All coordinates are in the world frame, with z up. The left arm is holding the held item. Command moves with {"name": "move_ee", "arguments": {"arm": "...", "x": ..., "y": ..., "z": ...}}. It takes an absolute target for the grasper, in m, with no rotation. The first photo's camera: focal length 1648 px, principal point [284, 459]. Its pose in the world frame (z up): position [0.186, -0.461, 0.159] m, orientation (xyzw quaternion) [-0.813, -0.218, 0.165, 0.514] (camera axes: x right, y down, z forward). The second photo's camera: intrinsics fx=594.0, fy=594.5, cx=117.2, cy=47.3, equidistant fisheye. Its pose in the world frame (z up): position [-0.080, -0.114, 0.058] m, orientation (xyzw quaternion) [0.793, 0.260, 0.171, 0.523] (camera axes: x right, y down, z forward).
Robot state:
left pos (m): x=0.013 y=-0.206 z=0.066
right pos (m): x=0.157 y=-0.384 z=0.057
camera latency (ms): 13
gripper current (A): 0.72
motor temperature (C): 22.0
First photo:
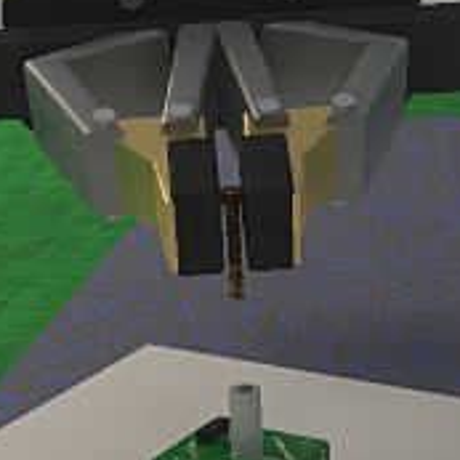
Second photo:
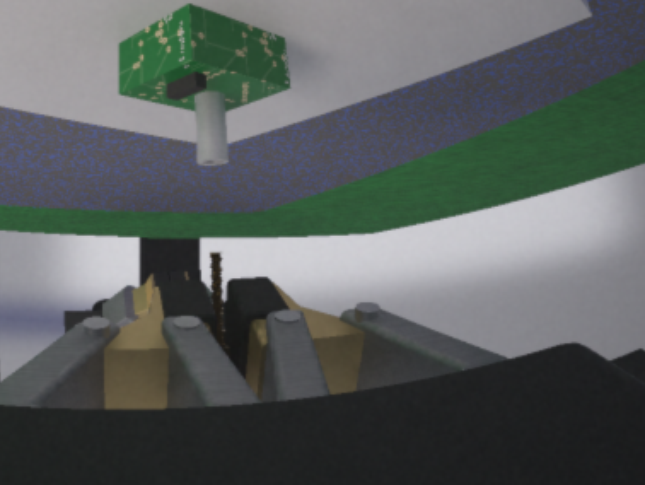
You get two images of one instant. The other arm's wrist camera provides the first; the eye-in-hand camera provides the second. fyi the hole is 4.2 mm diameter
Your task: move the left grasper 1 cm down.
{"name": "move_ee", "arguments": {"arm": "left", "x": 0.013, "y": -0.206, "z": 0.056}}
